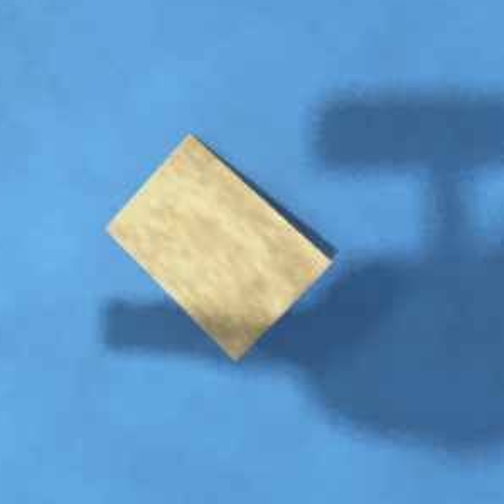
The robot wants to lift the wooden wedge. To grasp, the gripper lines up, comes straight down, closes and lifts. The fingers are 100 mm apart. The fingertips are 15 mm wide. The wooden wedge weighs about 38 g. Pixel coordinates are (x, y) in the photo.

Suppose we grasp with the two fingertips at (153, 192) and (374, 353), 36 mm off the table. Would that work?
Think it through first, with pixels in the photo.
Way in: clear.
Between the pads: nothing. They close 4 mm short of it.
Answer: No
